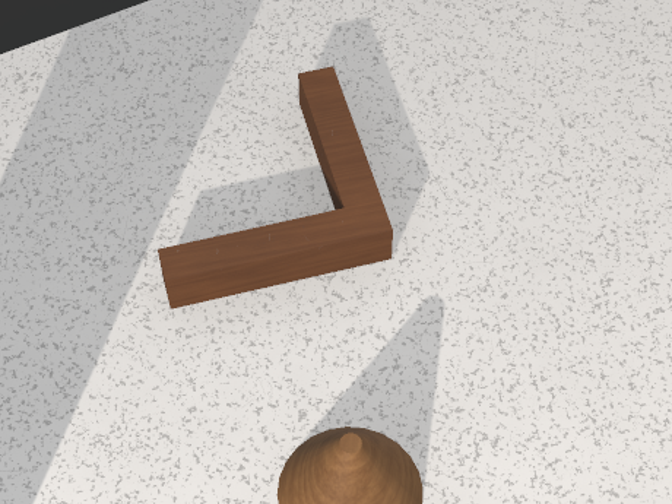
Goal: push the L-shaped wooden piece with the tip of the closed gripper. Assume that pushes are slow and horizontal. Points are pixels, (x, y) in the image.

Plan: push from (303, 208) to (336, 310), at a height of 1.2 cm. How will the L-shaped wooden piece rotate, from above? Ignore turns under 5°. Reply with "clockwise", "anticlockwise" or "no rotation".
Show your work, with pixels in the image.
In the image, it goes mostly down.
The center of mass is at (305, 205).
The push's line passes through the center of mass.
Pushing down, through the center of mass, slides it with almost no turn.
Answer: no rotation
